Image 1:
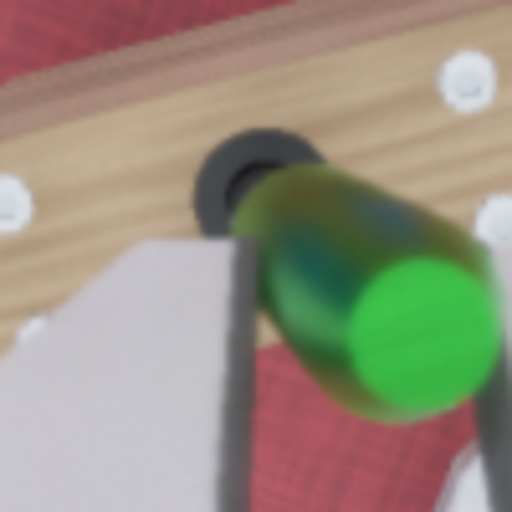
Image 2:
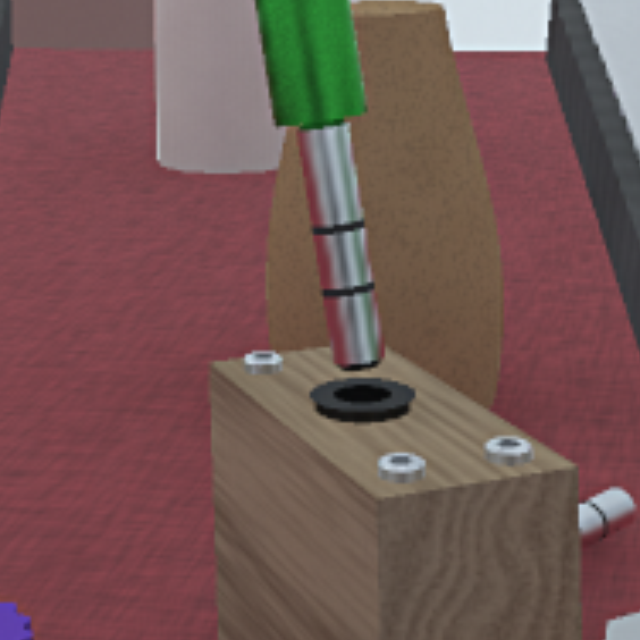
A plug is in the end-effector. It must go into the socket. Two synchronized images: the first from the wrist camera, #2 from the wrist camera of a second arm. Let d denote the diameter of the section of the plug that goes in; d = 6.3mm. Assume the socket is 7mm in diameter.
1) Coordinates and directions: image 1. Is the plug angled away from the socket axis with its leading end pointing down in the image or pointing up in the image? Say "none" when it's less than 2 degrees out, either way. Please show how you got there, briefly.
Leading end at (264, 205)
50 mm back along its center line: (356, 280)
If it were straight, that would be at (252, 373)
The difference has a component of 90.6 px up in the image
At about 16.05 px/mm, that's 90.6 / 16.05 = 5.6 mm
Its tail end leans asin(5.6 / 50) = 6° that way, so its leading end points down in the image
Final answer: down
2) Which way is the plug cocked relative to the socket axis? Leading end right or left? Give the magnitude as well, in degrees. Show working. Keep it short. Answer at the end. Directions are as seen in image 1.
Leading end at (264, 205)
50 mm back along its center line: (356, 280)
If it were straight, that would be at (252, 373)
The difference has a component of 104.3 px right
At about 16.57 px/mm, that's 104.3 / 16.57 = 6.3 mm
Its tail end leans asin(6.3 / 50) = 7° that way, so its leading end points left
Final answer: 7 degrees left
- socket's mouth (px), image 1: (265, 199)
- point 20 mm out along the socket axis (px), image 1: (261, 251)
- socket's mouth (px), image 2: (362, 394)
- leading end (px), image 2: (360, 366)
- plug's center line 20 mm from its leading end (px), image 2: (334, 201)
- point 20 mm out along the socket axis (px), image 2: (357, 230)
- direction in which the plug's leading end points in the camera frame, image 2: [0.15, 0.99, -0.07]
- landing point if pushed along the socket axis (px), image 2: (361, 394)
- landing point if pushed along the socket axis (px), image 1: (264, 198)
